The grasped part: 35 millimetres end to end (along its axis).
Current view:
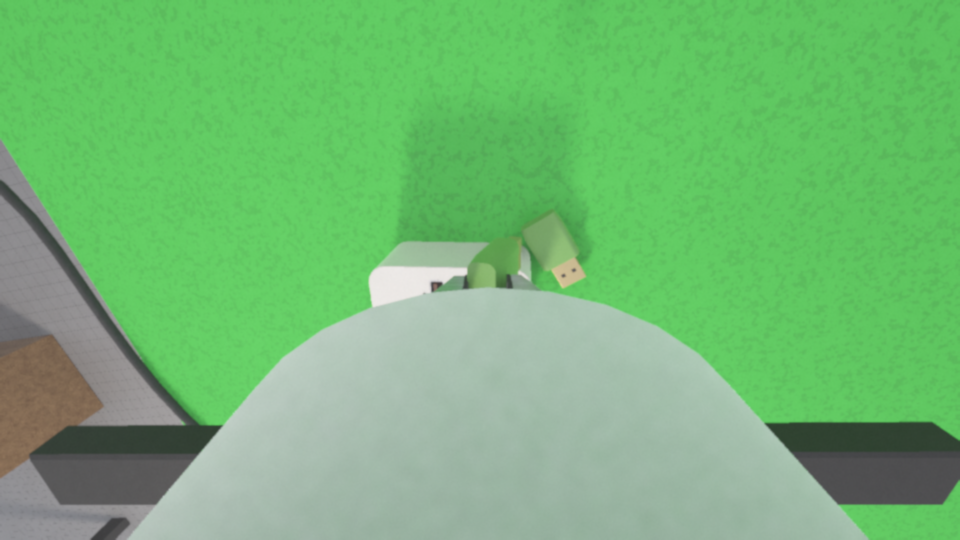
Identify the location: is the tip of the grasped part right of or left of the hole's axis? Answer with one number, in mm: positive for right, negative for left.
23.8

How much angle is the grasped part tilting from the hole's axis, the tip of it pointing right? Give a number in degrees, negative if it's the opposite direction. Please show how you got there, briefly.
Tip at (515, 252)
30 mm back along its center line: (487, 284)
If it were straight, that would be at (513, 287)
The difference has a component of 25.6 px left
At about 3.43 px/mm, that's 25.6 / 3.43 = 7.5 mm
Its tail end leans asin(7.5 / 30) = 14° that way, so its tip points right
=> 14

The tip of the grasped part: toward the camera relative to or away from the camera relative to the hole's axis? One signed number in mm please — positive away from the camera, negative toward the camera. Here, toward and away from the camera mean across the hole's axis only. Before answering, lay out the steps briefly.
Tip at (515, 252), hole at (437, 295)
Gap along the axis ≈ 7.6 mm
Pushed straight in, it lands at (515, 245)
Its miss has a component of 70.5 px toward the camera
Scale that way ≈ 2.3 px/mm
Offset = 70.5 / 2.3 = 30.7 mm
=> -30.7

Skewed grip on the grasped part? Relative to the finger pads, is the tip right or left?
Right
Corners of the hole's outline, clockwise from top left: (430, 281), (442, 281), (444, 308), (432, 308)
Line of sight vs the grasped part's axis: 25 degrees
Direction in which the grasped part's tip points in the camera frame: [0.36, -0.35, 0.86]
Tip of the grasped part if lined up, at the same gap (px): (433, 303)
